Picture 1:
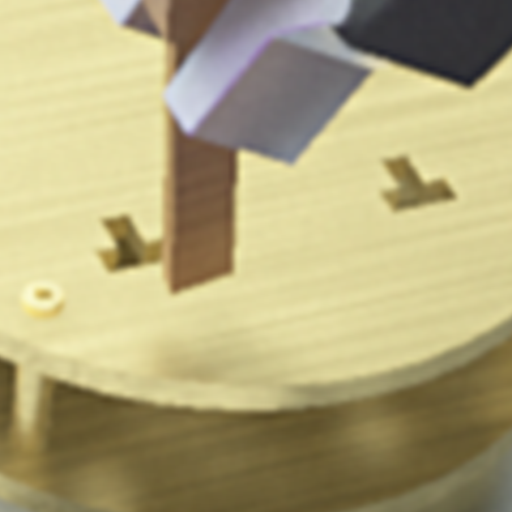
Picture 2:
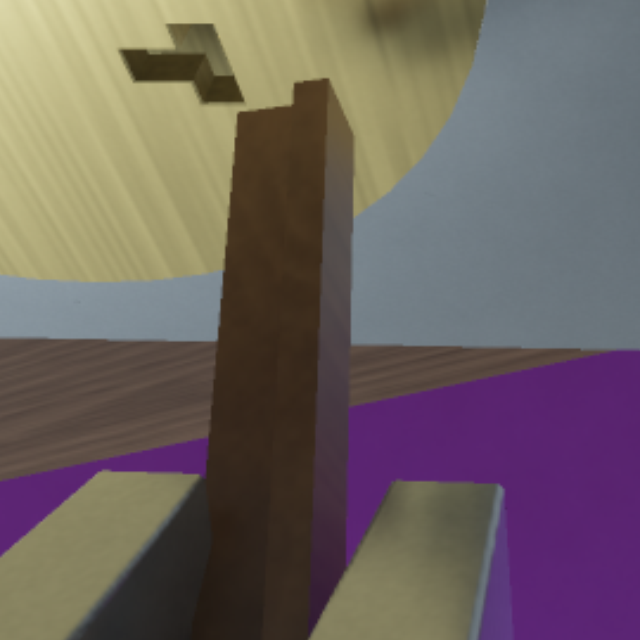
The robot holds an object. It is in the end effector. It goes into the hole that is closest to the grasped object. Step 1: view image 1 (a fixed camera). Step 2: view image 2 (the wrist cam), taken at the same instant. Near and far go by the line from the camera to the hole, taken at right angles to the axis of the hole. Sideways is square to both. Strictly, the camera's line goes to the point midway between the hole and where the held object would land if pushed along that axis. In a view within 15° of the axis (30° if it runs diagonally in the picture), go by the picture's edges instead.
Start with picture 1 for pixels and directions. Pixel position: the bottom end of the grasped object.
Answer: (189,258)
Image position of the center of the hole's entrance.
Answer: (129,240)
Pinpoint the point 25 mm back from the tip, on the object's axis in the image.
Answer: (191,143)
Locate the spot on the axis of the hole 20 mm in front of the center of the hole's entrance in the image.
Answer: (143,127)
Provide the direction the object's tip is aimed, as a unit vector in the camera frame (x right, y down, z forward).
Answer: [-0.01, 0.71, 0.70]
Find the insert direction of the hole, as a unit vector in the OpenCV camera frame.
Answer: [-0.10, 0.85, 0.52]
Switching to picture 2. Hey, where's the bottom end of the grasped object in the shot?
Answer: (292,114)
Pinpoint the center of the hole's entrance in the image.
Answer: (177,66)
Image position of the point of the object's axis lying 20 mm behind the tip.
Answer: (281,309)
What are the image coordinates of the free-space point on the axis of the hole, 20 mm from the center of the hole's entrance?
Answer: (103,221)
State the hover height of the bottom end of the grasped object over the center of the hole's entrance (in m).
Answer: 0.0086
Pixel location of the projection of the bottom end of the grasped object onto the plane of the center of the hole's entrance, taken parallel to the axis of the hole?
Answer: (315,52)
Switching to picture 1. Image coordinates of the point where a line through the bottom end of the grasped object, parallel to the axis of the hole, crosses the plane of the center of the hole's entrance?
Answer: (183,307)
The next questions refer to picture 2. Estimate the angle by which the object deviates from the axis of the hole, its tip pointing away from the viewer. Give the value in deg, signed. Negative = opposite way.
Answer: -3
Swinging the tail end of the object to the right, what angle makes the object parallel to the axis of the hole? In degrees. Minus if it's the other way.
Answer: -14
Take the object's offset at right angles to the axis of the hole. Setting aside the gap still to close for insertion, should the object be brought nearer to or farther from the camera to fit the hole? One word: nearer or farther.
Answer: farther
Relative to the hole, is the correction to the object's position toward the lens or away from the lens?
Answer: Away from the lens
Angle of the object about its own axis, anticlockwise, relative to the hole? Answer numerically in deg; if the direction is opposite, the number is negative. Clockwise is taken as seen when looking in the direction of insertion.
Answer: 0
